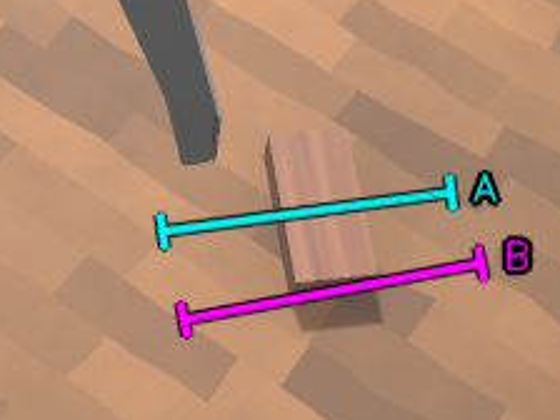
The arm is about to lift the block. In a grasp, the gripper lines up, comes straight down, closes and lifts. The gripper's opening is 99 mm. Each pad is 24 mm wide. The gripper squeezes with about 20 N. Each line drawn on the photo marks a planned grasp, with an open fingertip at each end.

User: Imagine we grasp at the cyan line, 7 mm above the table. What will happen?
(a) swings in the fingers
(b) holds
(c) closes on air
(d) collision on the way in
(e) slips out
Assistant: b
